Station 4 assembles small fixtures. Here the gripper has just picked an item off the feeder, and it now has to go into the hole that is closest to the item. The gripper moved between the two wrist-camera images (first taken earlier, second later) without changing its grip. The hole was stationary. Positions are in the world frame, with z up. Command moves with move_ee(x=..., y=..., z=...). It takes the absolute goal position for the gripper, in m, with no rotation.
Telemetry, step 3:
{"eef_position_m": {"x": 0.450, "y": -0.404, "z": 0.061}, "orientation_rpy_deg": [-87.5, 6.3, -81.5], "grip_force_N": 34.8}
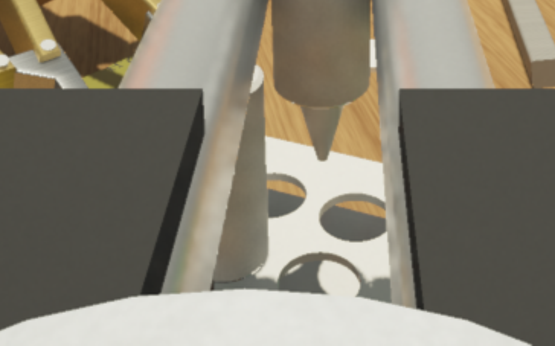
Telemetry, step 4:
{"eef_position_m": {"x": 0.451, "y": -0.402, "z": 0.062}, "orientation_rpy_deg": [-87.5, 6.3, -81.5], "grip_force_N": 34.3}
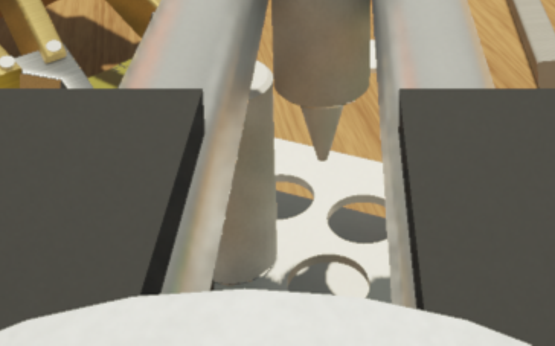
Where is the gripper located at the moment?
{"x": 0.451, "y": -0.402, "z": 0.062}
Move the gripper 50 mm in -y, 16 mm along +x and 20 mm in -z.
move_ee(x=0.467, y=-0.452, z=0.042)
